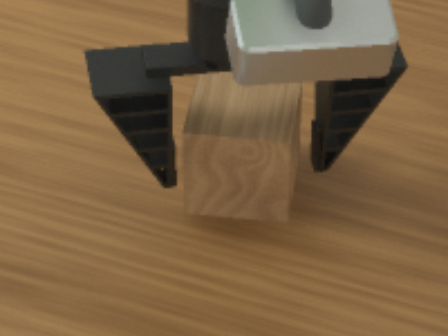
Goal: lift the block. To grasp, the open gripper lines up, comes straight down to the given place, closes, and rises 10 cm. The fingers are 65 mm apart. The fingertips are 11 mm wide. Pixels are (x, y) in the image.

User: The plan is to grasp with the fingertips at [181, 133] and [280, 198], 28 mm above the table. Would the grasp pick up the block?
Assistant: No.
